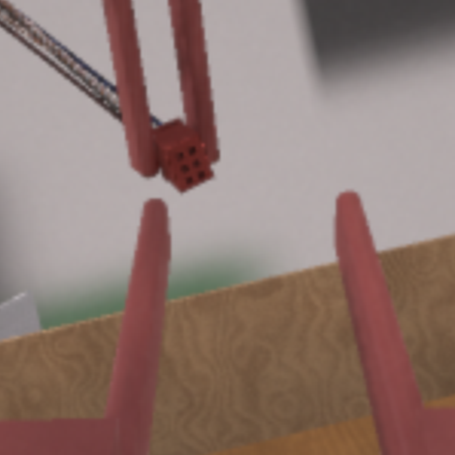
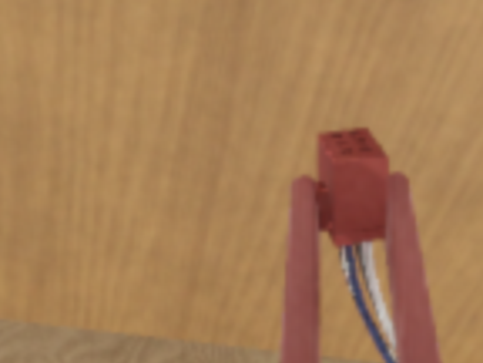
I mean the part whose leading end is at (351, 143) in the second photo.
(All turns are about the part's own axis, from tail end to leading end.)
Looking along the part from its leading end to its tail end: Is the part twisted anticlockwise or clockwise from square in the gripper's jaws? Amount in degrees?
Anticlockwise, 14°
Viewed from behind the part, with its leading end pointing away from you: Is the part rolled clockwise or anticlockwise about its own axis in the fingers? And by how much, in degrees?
Clockwise, 14°
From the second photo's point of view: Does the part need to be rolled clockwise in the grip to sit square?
Yes
